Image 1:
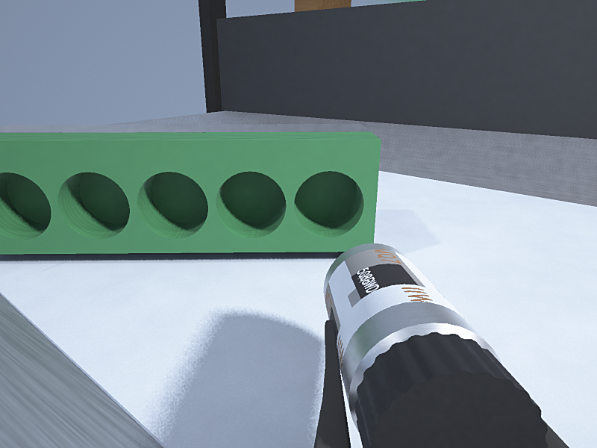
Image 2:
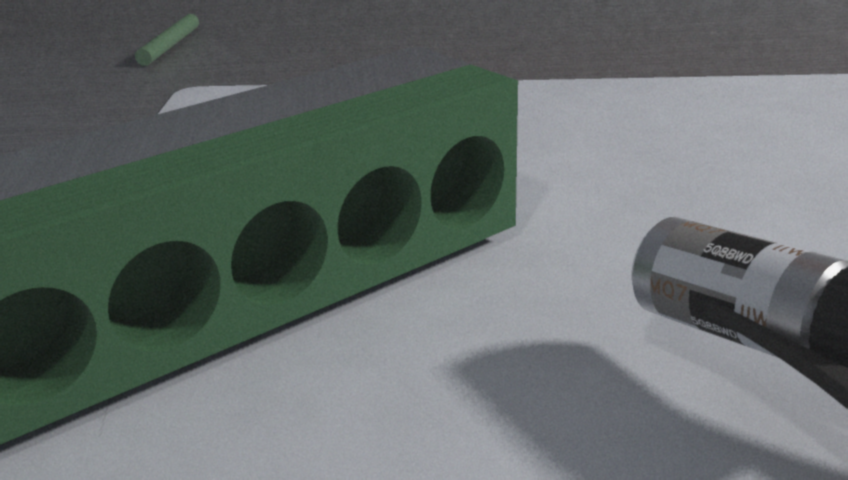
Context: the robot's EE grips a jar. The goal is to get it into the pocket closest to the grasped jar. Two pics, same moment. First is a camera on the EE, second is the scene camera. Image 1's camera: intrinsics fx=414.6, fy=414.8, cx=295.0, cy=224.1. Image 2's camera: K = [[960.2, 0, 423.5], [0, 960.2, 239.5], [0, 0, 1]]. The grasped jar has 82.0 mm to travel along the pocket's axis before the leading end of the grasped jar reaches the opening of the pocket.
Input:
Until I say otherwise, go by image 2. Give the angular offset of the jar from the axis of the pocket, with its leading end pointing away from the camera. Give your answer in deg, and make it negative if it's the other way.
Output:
4

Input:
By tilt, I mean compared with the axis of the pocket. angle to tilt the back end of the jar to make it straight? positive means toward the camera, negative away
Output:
-4°

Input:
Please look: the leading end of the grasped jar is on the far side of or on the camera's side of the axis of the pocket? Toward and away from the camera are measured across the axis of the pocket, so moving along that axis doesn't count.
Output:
far side

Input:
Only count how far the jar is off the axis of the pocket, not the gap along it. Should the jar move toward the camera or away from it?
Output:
toward

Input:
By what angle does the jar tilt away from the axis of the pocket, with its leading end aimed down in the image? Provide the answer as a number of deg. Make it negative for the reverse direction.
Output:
7

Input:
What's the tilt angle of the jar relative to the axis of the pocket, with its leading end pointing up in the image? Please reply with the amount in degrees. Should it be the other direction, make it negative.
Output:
-7

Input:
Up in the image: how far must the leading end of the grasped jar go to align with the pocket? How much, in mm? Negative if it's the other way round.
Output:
-3
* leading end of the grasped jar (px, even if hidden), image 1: x=369, y=286
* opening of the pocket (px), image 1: x=328, y=205
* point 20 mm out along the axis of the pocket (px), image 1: x=332, y=218
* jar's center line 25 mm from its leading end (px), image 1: x=388, y=322
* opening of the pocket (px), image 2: x=468, y=183
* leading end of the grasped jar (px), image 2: x=659, y=263
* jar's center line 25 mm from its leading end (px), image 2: x=730, y=284
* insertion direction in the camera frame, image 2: [-0.63, -0.35, 0.70]
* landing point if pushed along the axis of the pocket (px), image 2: x=479, y=180
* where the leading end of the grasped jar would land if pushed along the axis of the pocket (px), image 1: x=339, y=206
